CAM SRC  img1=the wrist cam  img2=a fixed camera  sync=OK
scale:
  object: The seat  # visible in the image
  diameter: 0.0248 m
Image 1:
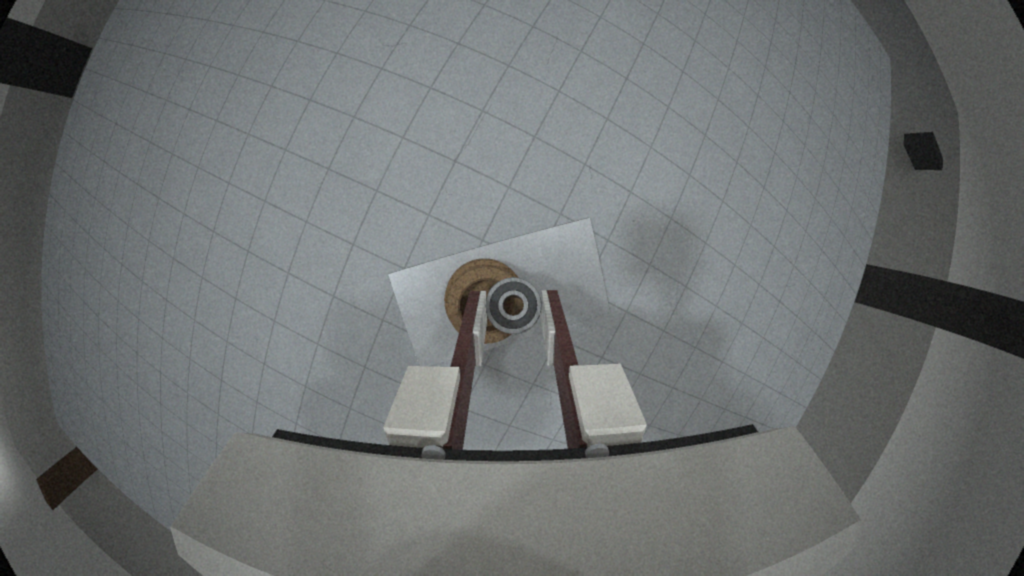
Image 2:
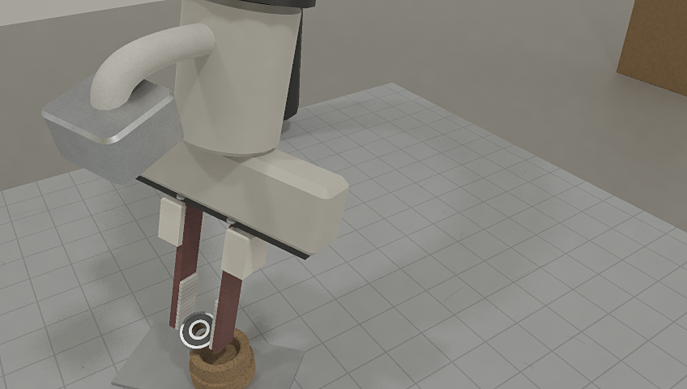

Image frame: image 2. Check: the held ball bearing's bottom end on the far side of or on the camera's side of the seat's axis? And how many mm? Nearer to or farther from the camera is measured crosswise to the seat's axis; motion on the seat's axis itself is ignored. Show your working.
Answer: Image 2: leading end at [202, 335], seat at [219, 348]
Image 1: leading end at [514, 307], seat at [486, 306]
Let g be the gap along the axis, d the offset away from image 2's camera, and s the offset to the right in image 2
s ≈ -8.5 mm
In image 2 it looks 9.9 mm out along the axis: 0.69 g + 0.73 d + 0.01 s = 9.9
In image 1 it looks 12.2 mm across the axis (right is positive): 0.59 d - 0.81 s = 12.2
Solving: g = 4.9 mm, d = 9.0 mm
Final answer: 9.0 mm to the far side

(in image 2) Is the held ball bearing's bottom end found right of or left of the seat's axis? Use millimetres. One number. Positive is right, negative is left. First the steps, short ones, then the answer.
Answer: Leading end at [202, 335], seat at [219, 348]
Gap along the axis ≈ 4.9 mm
Pushed straight in, it lands at [203, 340]
Its miss has a component of 14.1 px left
Scale that way ≈ 1.66 px/mm
Offset = 14.1 / 1.66 = 8.5 mm
Final answer: -8.5

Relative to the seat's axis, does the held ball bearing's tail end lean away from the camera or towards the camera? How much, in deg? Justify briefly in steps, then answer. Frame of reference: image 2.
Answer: If it were straight, the held ball bearing would be seen about 45° from end-on
It's seen about 24° from end-on
Its tail end leans 45 - 24 = 21° towards the camera, so its leading end points away from the camera
Final answer: 21° towards
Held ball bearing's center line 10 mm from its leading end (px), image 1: [513, 305]
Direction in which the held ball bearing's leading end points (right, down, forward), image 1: [0.07, 0.17, 0.98]
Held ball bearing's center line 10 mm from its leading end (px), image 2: [199, 329]
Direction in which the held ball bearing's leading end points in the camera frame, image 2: [0.02, 0.56, 0.83]
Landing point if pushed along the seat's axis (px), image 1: [513, 305]

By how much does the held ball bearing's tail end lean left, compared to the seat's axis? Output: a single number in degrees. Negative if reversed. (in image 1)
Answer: 11

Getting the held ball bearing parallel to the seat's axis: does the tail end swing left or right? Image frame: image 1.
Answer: Right
